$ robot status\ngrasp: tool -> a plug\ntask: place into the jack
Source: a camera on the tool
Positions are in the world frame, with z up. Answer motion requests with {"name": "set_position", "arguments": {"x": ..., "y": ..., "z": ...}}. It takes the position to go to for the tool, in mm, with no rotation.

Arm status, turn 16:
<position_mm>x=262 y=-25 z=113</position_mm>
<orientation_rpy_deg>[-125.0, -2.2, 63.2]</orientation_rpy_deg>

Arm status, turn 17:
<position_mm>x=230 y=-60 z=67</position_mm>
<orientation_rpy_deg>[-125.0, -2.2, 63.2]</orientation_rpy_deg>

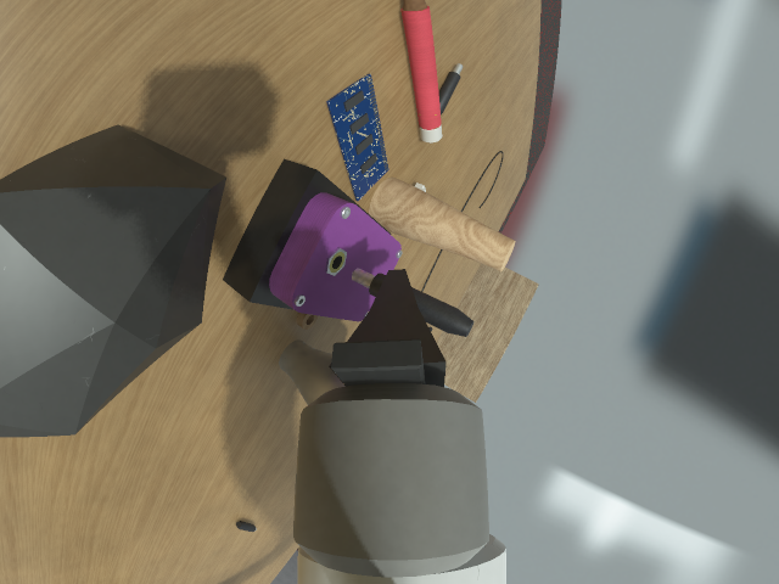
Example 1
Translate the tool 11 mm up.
{"name": "set_position", "arguments": {"x": 230, "y": -60, "z": 78}}
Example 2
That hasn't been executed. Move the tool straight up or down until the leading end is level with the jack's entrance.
{"name": "set_position", "arguments": {"x": 230, "y": -60, "z": 57}}
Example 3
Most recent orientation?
[-125.0, -2.2, 63.2]
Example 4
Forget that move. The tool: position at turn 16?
x=262 y=-25 z=113
